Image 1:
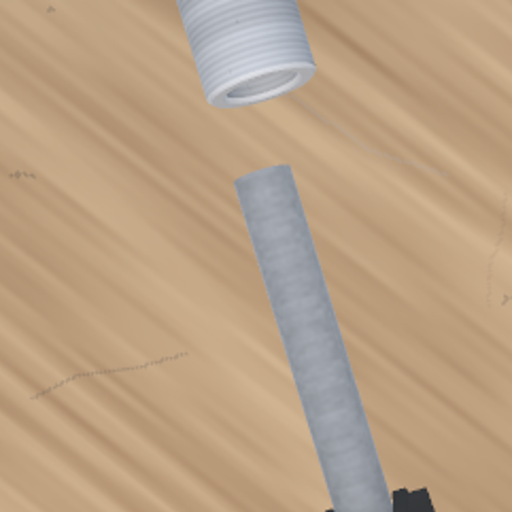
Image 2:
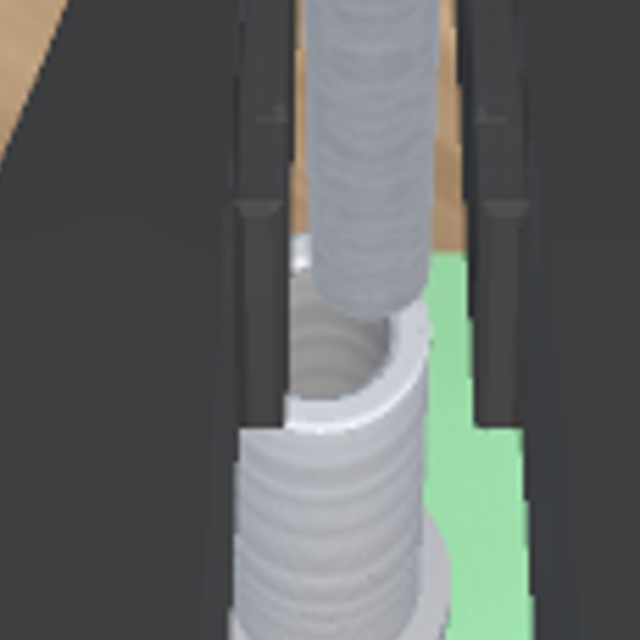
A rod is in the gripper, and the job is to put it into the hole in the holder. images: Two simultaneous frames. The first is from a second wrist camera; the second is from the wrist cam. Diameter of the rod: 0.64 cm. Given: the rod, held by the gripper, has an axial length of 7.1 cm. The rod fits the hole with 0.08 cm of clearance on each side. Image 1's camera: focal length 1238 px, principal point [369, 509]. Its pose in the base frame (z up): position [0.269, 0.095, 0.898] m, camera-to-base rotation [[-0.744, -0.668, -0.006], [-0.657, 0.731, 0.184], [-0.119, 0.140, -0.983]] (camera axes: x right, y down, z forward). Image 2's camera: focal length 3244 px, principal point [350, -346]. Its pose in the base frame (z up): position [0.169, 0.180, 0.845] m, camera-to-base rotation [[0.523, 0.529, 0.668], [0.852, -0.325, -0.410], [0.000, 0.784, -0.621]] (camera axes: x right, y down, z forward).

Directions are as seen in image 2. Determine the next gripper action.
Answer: Shift the rod 2.7 mm to the left and 0.8 mm away from the viewer. Then push it straight in.
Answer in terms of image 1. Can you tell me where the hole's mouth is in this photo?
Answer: [262, 88]
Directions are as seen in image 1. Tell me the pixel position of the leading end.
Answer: [261, 174]
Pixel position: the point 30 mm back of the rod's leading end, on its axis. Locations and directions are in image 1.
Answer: [344, 443]
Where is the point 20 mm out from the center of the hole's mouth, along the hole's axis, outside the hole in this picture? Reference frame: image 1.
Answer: [318, 271]
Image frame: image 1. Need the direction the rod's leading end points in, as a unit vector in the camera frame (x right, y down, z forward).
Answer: [-0.29, -0.95, -0.10]
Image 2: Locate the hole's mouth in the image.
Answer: [320, 326]
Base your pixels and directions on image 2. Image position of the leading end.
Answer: [369, 264]
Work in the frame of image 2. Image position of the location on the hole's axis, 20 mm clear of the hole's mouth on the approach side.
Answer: [317, 142]
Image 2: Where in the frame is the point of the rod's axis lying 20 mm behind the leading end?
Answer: [371, 66]
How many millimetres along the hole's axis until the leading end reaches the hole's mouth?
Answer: 8.6 mm
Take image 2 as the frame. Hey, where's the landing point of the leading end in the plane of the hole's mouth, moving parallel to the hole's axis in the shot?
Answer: [369, 339]
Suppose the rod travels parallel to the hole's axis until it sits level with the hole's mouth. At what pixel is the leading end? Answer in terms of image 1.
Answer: [237, 95]
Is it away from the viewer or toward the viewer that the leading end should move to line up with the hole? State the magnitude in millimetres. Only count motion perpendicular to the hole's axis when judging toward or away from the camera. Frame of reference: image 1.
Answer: Away, 0.4 mm
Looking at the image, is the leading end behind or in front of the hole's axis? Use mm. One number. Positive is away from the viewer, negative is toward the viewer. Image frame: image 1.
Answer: -0.4
